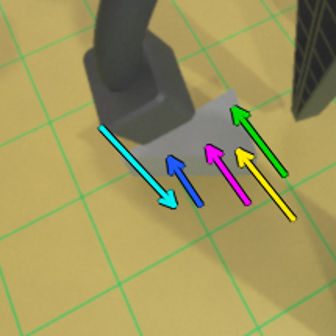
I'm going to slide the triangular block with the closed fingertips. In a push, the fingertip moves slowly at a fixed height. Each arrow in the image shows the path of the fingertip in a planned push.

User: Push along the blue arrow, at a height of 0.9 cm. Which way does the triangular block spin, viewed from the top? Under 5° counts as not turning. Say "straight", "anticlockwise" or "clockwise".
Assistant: clockwise

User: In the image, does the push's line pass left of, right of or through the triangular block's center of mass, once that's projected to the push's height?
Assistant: Left of it
